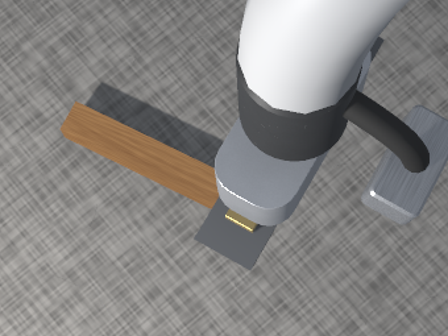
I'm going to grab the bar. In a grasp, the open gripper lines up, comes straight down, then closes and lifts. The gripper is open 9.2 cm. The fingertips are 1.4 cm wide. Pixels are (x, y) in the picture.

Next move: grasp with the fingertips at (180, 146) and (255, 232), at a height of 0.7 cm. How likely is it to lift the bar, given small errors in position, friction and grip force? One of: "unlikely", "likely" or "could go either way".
could go either way
